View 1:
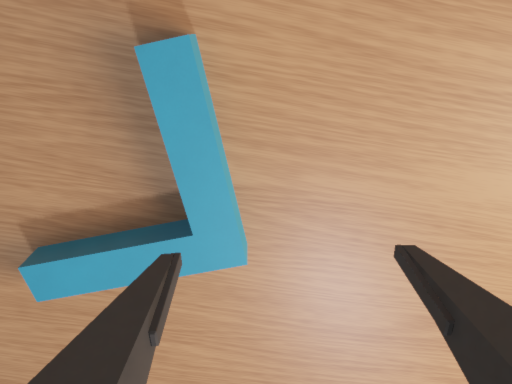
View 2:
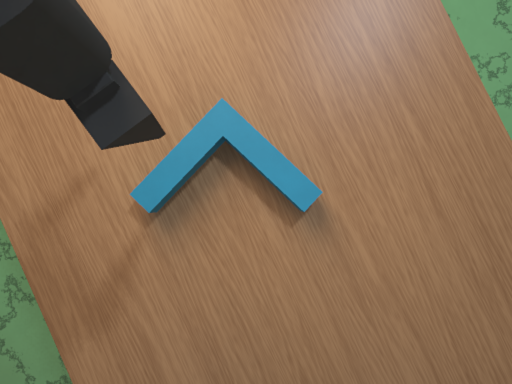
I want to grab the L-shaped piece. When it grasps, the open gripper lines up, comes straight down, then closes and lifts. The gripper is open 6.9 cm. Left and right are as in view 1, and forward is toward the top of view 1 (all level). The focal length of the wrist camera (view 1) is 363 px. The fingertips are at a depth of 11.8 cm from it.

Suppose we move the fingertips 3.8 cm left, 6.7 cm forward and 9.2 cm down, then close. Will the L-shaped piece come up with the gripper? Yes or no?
No

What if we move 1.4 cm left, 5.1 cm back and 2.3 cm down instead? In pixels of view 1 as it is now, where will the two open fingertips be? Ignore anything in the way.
[168, 325] and [325, 319]

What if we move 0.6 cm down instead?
[185, 247] and [387, 240]
